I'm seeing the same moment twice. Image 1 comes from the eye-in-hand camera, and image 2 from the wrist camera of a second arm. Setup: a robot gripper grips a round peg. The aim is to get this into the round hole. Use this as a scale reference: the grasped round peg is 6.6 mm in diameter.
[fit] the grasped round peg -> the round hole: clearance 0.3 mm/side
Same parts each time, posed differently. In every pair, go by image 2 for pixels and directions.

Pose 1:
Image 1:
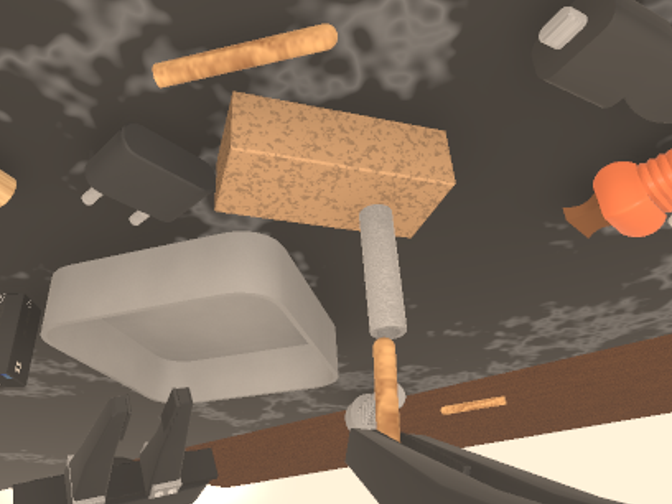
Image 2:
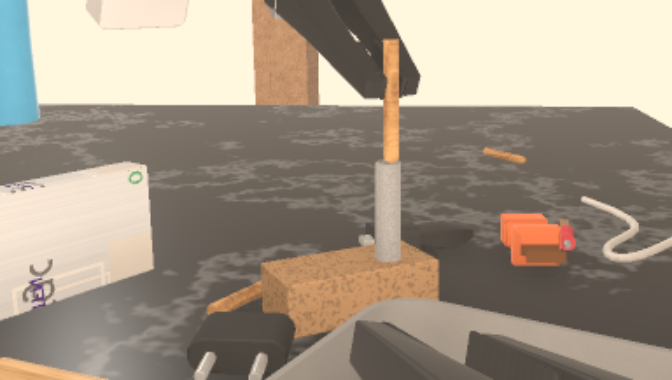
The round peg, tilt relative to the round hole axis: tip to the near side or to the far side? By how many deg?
Far side, 4°
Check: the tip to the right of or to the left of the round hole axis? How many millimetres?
Right, 1.6 mm
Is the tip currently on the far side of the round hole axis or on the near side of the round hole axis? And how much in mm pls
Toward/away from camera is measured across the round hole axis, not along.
Near side, 3.0 mm
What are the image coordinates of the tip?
(391, 162)
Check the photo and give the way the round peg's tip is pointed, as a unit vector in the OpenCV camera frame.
[0.03, 0.97, 0.24]
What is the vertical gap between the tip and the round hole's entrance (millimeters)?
0.2 mm

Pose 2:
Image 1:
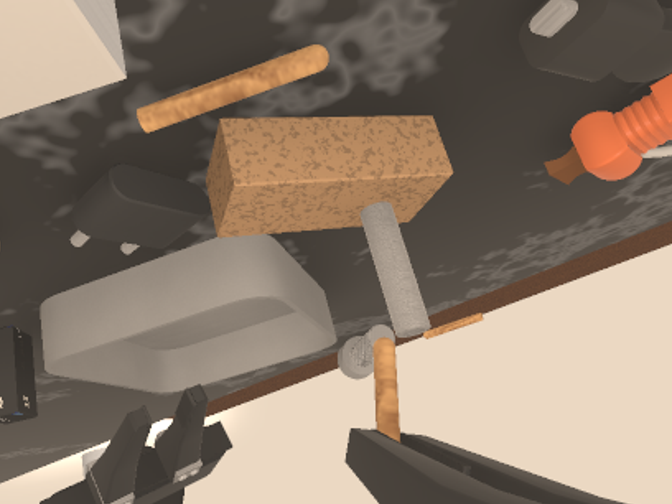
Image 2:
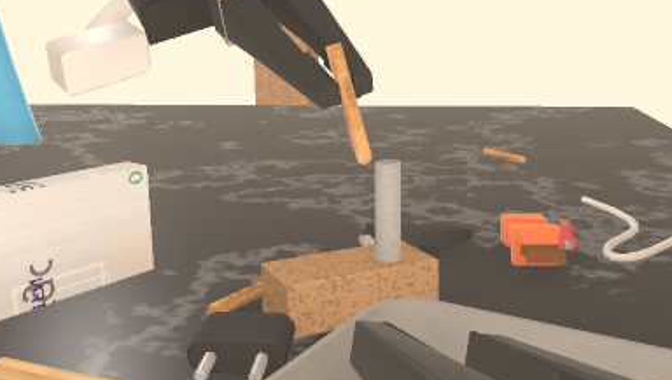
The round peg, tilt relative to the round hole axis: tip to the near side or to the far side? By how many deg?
Far side, 6°
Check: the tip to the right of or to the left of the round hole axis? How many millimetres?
Left, 9.2 mm
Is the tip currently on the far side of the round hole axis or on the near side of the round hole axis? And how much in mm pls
Near side, 5.0 mm
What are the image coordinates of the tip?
(365, 163)
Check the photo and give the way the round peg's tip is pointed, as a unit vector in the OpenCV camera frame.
[0.27, 0.93, 0.25]
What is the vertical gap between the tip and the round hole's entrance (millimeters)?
0.3 mm

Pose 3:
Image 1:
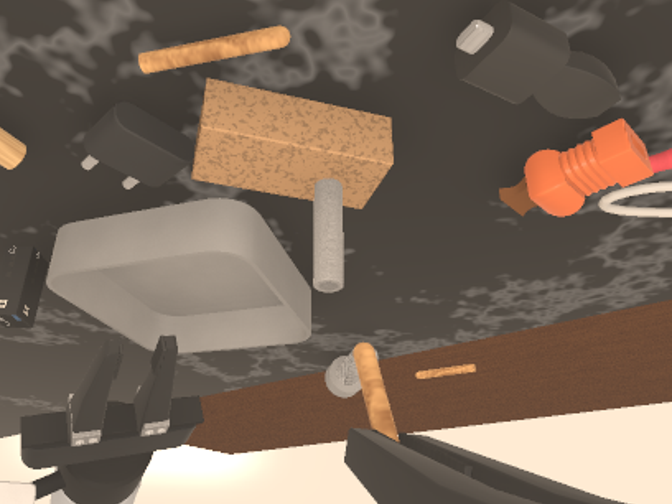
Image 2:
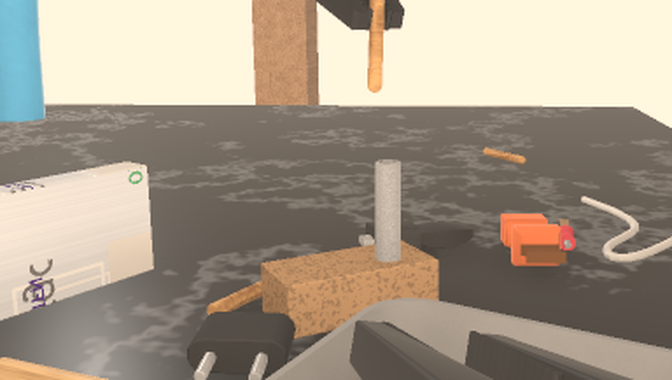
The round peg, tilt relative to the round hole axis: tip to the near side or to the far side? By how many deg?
Near side, 13°
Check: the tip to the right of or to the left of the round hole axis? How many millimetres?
Left, 5.6 mm
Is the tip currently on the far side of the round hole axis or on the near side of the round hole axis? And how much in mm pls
Far side, 18.8 mm
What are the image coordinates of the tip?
(374, 92)
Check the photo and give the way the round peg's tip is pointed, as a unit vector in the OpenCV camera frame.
[-0.03, 1.00, -0.05]
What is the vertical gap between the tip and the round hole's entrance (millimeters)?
27.7 mm

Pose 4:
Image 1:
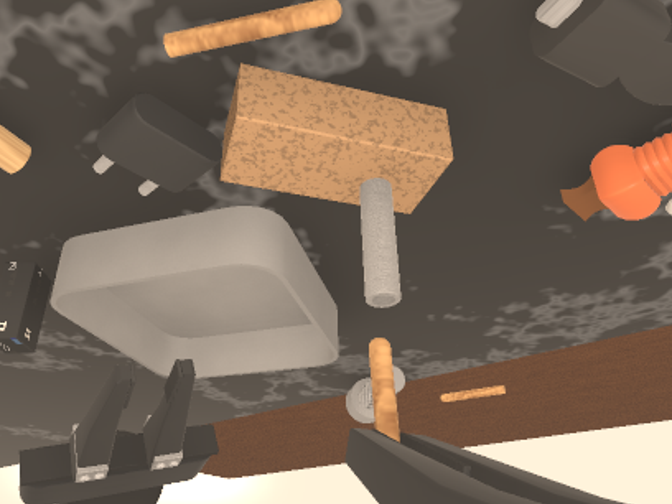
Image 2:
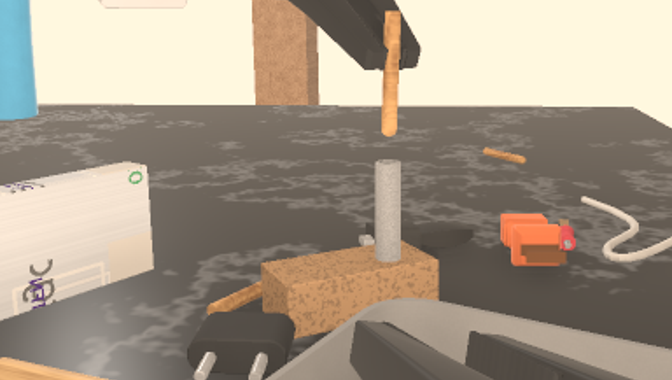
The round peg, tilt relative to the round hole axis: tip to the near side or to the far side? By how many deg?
0°
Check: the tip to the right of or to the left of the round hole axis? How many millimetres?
Right, 0.5 mm
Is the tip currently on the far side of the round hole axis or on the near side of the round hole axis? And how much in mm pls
Near side, 2.9 mm
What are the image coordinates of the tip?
(388, 136)
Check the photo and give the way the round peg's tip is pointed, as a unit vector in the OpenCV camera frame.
[-0.02, 0.98, 0.18]
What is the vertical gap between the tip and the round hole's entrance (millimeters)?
11.5 mm
